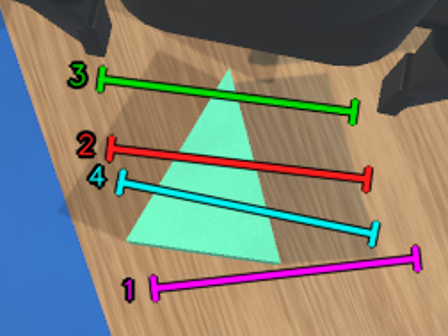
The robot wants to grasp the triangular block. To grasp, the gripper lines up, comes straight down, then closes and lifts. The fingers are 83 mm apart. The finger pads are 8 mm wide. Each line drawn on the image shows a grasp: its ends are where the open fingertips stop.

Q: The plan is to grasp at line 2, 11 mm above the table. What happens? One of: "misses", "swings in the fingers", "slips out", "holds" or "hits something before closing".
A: holds
